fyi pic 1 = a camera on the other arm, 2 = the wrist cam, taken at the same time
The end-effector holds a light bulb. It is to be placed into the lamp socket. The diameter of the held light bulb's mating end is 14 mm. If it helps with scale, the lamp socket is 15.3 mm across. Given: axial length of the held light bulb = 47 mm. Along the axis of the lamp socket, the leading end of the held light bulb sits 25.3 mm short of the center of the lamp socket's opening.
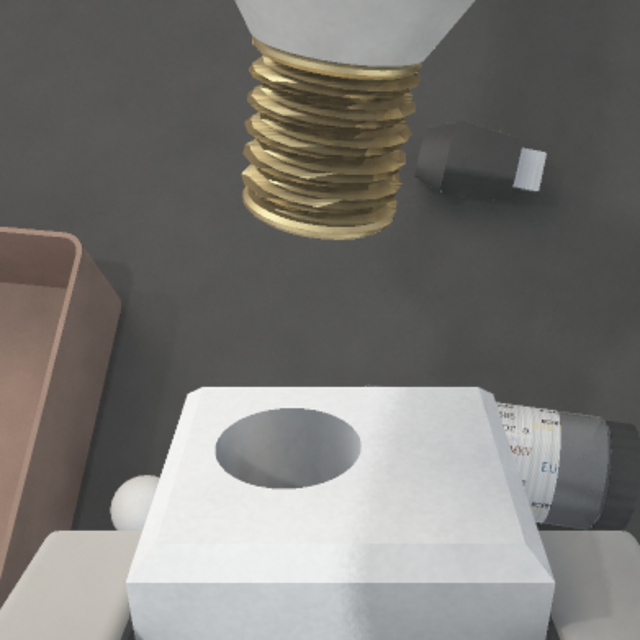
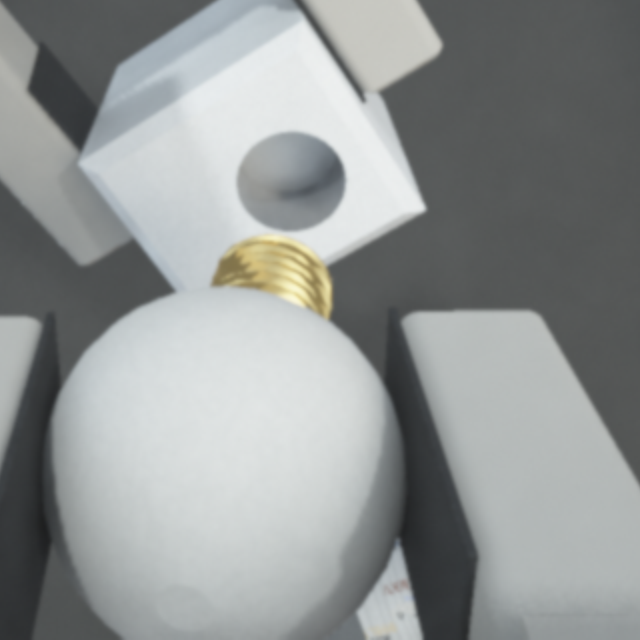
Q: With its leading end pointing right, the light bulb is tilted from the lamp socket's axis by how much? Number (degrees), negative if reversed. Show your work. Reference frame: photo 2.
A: Leading end at (273, 285)
30 mm back along its center line: (227, 452)
If it were straight, that would be at (282, 456)
The difference has a component of 54.4 px left
At about 11.43 px/mm, that's 54.4 / 11.43 = 4.8 mm
Its tail end leans asin(4.8 / 30) = 9° that way, so its leading end points right
Answer: 9
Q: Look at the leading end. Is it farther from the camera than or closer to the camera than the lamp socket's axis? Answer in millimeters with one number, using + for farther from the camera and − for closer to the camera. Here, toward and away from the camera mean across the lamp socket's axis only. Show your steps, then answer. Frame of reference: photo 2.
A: Photo 2: leading end at (273, 285), lamp socket at (291, 182)
Photo 1: leading end at (318, 208), lamp socket at (288, 445)
Let g be the gap along the axis, d the offset away from photo 2's camera, and s the offset to the right in photo 2
s ≈ -3.1 mm
In photo 2 it looks 11.5 mm out along the axis: 0.4 g + 0.91 d + 0.03 s = 11.5
In photo 1 it looks 20.9 mm out along the axis: 0.83 g + 0.46 d + 0.3 s = 20.9
Solving: g = 25.4 mm, d = 1.6 mm
Answer: 1.6
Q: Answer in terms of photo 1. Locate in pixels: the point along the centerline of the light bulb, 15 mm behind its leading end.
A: (340, 28)
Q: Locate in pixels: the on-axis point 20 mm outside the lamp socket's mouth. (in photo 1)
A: (281, 264)
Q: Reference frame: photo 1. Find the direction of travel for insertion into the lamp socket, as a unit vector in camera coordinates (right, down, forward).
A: [0.00, 0.87, 0.50]
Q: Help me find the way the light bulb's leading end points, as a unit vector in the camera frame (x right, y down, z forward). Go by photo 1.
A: [-0.13, 0.81, 0.57]
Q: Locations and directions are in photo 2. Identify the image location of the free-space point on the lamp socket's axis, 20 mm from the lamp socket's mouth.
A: (298, 250)
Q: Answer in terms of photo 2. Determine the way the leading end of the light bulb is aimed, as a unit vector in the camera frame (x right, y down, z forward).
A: [0.20, -0.38, 0.90]
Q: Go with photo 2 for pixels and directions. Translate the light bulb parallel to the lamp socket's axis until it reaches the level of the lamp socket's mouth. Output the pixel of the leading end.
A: (269, 194)
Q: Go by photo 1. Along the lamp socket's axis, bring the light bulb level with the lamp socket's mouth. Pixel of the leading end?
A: (321, 446)
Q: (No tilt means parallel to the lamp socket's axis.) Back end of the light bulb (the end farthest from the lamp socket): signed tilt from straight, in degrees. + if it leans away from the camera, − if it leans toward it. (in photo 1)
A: -5°
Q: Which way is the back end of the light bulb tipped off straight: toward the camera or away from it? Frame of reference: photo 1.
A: The back end is tipped toward the camera.
